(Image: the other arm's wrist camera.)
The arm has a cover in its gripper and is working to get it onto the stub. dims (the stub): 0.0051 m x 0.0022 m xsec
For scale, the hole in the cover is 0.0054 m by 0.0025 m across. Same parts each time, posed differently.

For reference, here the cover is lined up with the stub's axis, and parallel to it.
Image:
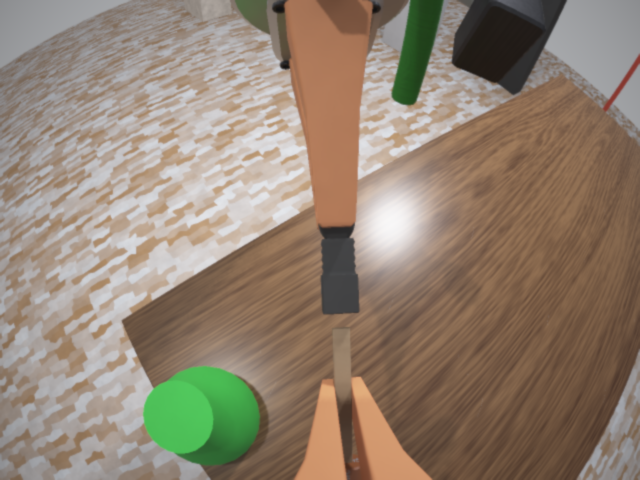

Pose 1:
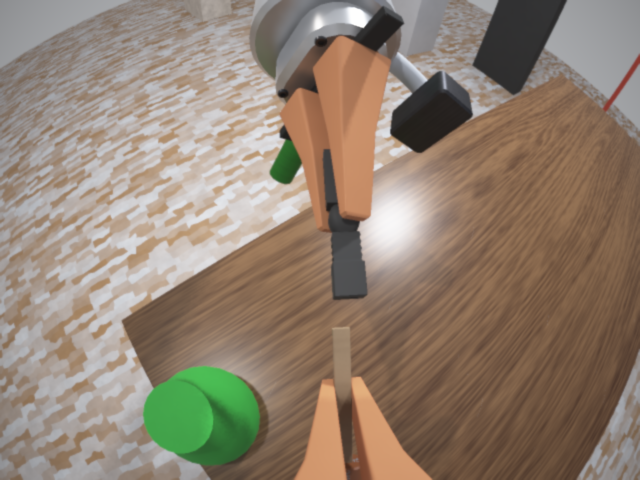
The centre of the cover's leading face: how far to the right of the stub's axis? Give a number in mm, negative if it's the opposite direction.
3.1
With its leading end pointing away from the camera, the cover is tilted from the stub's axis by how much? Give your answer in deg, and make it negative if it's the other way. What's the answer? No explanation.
-14
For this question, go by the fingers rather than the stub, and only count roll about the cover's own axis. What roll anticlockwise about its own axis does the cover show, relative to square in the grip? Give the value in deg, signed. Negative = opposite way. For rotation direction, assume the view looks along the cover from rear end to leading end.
-28
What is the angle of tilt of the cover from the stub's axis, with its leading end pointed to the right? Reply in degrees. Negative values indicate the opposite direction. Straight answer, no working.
2
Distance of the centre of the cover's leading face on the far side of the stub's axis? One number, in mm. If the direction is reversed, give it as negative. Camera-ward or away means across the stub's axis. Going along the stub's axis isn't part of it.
8.4
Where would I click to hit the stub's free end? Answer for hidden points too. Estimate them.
(340, 328)
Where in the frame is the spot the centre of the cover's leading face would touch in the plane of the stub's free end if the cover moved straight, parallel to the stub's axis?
(350, 322)

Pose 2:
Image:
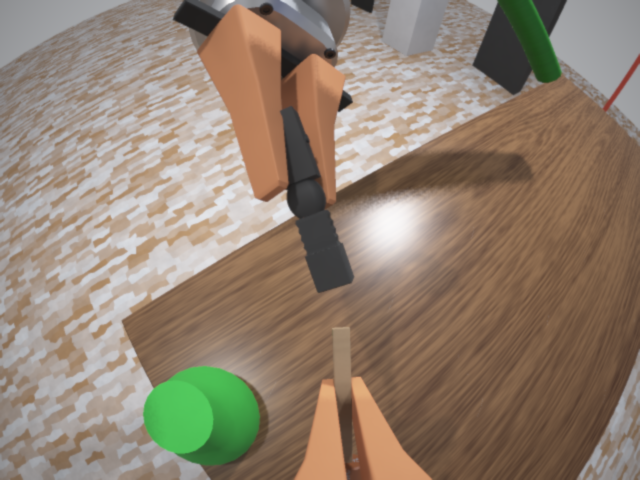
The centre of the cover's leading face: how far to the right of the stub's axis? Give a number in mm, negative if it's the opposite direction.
-0.7
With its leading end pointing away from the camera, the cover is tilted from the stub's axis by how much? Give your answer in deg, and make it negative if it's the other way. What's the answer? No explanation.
6
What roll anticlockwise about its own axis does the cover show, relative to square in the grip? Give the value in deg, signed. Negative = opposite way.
27
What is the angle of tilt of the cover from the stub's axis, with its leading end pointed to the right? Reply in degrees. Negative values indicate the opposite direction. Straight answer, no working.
17
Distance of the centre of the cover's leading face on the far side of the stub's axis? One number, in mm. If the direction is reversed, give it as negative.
-1.0
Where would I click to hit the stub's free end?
(340, 328)
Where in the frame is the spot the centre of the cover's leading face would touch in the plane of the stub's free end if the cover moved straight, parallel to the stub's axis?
(338, 328)
